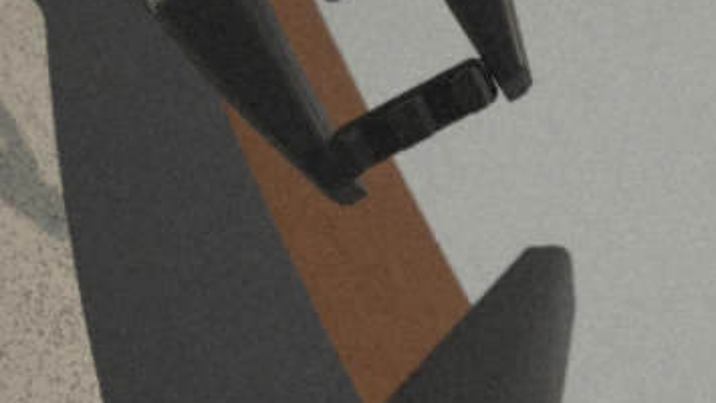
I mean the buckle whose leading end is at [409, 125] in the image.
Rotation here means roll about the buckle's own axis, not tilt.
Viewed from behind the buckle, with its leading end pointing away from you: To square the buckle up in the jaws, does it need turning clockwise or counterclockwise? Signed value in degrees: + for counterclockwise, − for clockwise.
-5
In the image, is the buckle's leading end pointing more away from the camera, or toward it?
Toward
